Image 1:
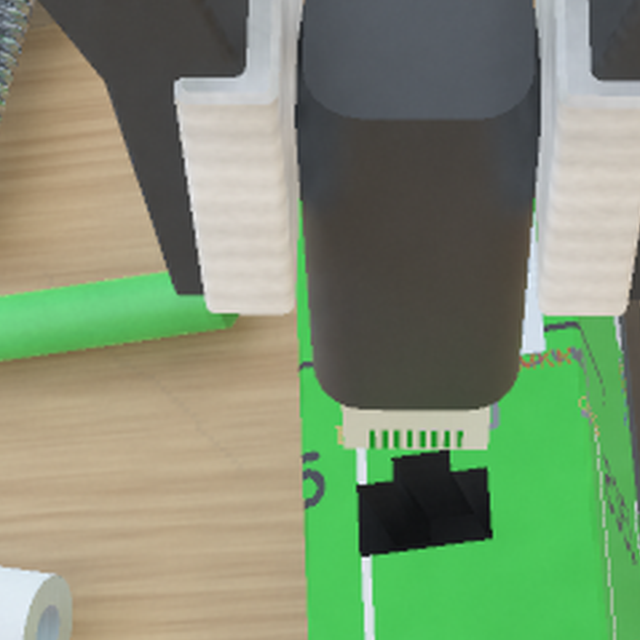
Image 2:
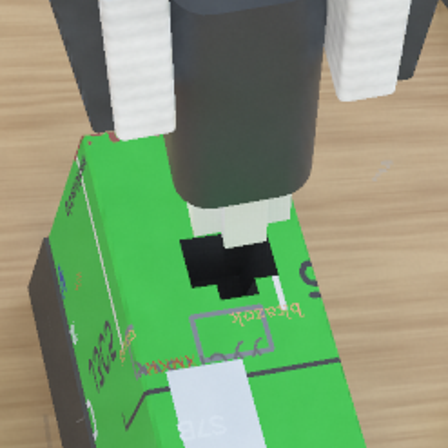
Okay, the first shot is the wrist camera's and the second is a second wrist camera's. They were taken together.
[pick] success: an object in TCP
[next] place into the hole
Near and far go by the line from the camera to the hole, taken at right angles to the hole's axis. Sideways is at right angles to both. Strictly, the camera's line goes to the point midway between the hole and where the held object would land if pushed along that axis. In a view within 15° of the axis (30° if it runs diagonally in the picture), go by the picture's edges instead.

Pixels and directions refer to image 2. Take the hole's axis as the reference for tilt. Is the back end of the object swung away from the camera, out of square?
No

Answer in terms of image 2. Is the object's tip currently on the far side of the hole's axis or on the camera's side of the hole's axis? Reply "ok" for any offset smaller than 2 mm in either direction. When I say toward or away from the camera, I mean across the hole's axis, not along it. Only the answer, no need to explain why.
camera's side

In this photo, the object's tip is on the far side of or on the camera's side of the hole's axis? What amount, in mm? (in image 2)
2.9 mm to the camera's side

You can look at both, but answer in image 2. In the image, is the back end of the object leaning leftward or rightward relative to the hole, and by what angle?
Leftward, 11°

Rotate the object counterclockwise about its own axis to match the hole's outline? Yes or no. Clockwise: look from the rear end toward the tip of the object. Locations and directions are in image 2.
yes

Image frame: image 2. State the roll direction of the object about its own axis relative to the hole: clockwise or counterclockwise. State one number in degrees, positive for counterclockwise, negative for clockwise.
-3
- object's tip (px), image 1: (416, 413)
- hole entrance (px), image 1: (423, 511)
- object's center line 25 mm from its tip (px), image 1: (417, 268)
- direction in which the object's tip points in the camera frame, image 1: [-0.03, 0.46, 0.89]
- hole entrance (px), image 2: (229, 257)
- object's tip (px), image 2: (236, 204)
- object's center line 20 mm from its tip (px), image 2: (237, 128)
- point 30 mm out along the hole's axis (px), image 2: (288, 146)
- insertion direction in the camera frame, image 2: [-0.25, 0.50, 0.83]
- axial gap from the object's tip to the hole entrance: 18.1 mm
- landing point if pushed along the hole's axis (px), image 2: (204, 267)
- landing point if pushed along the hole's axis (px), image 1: (463, 497)
